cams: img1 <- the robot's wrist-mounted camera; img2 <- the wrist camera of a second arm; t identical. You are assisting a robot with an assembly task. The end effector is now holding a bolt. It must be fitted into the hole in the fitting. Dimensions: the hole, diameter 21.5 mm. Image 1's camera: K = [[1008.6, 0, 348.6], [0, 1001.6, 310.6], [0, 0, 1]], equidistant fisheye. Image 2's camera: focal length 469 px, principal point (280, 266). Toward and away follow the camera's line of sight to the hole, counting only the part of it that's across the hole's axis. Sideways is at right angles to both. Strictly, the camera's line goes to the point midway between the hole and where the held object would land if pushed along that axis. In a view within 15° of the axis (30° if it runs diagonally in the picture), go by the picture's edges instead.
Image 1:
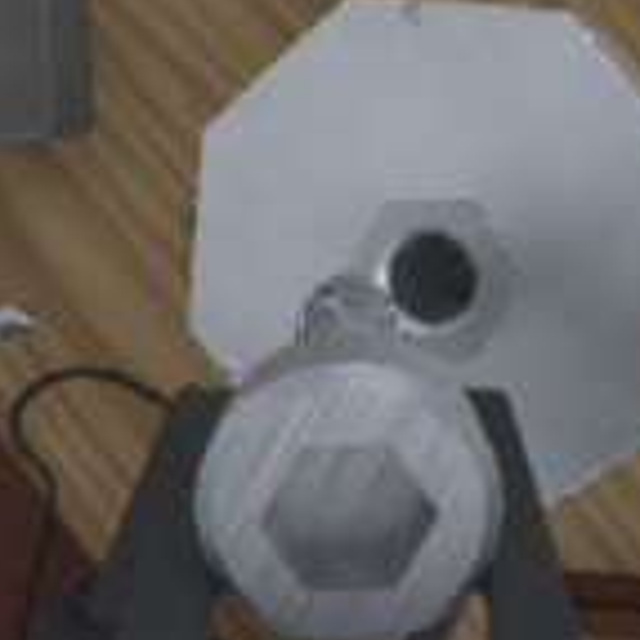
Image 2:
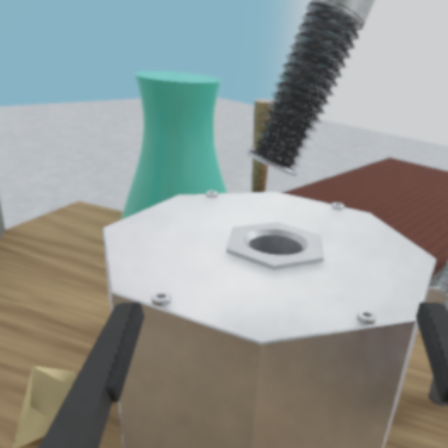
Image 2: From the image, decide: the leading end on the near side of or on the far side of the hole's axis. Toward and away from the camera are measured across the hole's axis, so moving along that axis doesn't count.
Near side

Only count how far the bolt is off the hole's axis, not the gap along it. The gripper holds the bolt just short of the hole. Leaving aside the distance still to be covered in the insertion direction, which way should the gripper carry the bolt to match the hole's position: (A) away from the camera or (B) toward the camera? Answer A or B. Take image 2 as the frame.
A

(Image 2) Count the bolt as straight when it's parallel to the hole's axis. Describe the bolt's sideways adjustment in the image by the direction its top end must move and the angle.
Left, 18°

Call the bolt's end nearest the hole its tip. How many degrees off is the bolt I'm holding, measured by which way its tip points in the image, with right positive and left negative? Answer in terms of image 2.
-18°

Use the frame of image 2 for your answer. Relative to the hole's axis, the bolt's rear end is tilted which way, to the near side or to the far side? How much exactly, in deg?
Far side, 12°

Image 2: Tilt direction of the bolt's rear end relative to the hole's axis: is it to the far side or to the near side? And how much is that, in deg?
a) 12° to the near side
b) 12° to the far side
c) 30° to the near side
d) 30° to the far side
b

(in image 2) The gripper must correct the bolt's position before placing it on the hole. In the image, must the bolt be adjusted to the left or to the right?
To the right
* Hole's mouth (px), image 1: (428, 281)
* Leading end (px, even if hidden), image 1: (349, 321)
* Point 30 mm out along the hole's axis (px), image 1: (383, 304)
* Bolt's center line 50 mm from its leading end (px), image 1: (348, 381)
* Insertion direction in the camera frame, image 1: [0.37, -0.18, 0.91]
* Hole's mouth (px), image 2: (276, 241)
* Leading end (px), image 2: (271, 165)
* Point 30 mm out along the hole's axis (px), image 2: (283, 165)
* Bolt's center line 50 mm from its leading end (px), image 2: (333, 21)
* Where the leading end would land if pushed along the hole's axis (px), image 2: (264, 247)
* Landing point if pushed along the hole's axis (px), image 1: (400, 295)
